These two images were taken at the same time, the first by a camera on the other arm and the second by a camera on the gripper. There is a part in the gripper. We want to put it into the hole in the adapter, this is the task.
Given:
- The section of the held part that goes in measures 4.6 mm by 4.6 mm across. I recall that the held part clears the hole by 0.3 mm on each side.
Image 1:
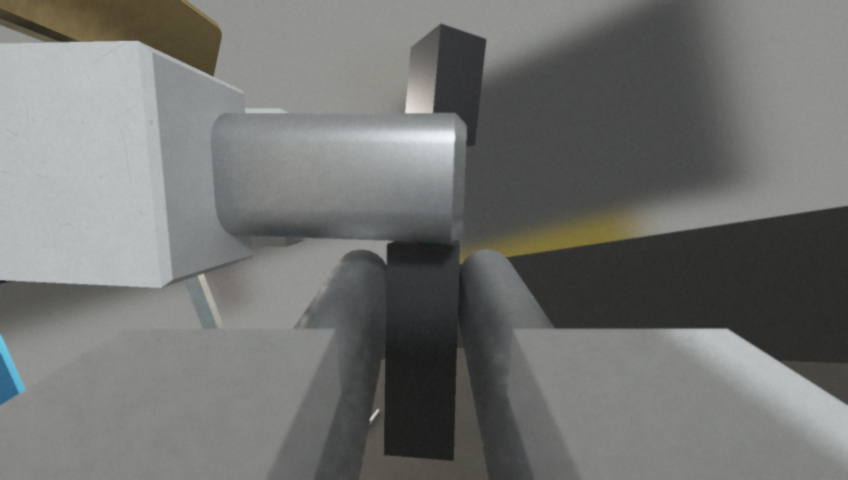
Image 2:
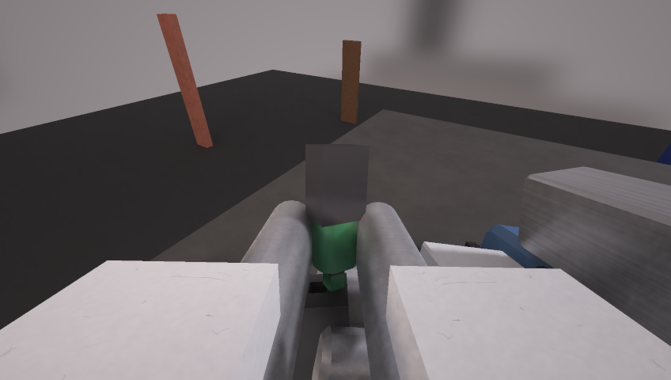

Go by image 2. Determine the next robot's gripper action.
Swing the part's back end 5° left and 4° closer to the camera, pivoting on its tip. Roll it 31° clockwise, as seen from its back end. Move the part 5 mm left and 1 mm farther from the camera. Then guide it straight in.

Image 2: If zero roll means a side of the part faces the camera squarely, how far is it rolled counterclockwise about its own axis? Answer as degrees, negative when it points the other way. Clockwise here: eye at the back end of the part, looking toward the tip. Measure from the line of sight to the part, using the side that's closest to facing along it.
31

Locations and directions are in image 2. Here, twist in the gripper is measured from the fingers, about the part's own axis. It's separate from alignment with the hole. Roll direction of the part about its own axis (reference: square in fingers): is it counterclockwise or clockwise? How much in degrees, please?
counterclockwise, 31°

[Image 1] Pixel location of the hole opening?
(430, 241)

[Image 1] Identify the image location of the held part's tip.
(427, 241)

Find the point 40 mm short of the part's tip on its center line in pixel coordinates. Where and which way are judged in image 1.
(446, 46)

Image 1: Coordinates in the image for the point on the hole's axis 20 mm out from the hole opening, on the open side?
(432, 155)

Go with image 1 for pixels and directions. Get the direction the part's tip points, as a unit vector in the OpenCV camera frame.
[-0.09, 0.98, 0.16]

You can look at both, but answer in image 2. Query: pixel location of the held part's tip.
(333, 285)

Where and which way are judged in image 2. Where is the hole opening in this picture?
(317, 287)

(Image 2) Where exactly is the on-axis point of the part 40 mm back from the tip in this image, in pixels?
(336, 147)

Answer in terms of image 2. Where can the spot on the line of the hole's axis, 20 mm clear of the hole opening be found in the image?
(312, 224)

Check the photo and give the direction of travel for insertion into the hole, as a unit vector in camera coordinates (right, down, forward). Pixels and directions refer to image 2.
[0.06, 0.96, 0.29]

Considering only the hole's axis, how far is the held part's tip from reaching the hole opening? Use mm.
0 mm

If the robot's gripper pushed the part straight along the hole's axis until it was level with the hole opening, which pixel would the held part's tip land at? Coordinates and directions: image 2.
(333, 287)

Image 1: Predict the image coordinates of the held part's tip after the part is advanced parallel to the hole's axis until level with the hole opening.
(427, 243)
